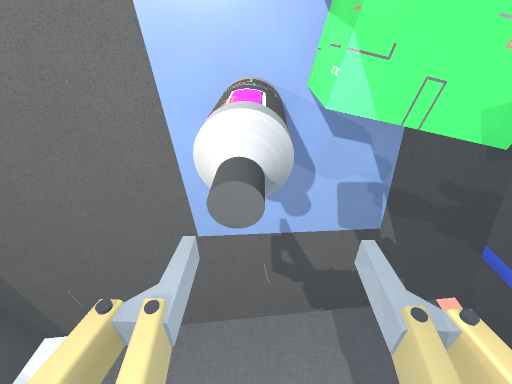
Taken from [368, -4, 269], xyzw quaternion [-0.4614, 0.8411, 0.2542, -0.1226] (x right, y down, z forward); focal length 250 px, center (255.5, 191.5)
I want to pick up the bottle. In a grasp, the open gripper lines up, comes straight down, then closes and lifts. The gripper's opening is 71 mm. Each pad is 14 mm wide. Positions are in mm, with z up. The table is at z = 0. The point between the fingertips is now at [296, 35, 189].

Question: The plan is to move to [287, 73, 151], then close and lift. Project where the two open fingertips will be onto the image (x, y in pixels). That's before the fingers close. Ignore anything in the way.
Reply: [174, 235] and [285, 237]

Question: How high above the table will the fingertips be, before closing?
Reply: 151 mm

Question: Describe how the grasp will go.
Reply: The fingers miss it, and close on air.
